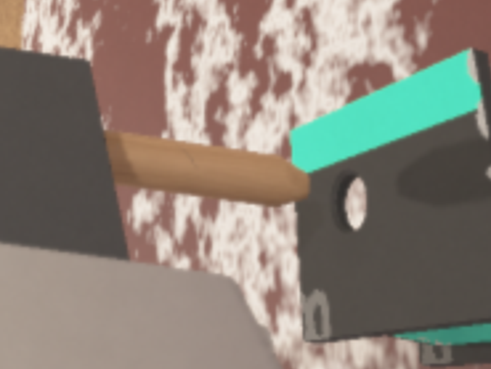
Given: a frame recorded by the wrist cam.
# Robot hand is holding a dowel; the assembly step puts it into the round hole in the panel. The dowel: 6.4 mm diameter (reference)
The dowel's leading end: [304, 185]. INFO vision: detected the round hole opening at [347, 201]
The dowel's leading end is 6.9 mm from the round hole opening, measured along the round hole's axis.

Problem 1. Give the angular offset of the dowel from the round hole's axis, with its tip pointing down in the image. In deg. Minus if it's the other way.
-5

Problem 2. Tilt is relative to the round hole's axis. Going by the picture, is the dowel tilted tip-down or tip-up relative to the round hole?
tip-up

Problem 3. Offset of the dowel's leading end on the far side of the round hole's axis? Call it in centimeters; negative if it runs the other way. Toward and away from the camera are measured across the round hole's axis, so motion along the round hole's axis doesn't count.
-0.05

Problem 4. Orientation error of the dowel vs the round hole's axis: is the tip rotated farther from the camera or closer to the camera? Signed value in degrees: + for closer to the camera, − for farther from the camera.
9

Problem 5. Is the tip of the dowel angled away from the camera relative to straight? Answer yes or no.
no

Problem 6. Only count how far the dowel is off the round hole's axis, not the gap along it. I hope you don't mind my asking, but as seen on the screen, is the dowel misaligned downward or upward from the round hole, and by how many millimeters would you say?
Upward, 0.7 mm

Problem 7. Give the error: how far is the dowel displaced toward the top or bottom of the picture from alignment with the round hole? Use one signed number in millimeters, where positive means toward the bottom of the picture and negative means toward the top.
-0.7 mm

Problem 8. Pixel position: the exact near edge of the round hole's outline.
[363, 204]

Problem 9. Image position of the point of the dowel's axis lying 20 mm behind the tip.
[155, 163]

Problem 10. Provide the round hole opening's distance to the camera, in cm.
14.1 cm

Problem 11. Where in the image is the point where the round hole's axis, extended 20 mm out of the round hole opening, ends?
[211, 169]

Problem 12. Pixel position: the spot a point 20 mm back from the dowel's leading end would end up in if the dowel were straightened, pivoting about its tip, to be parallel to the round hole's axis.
[165, 152]

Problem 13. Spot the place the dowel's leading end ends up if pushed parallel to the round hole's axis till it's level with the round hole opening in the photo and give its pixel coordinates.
[350, 195]
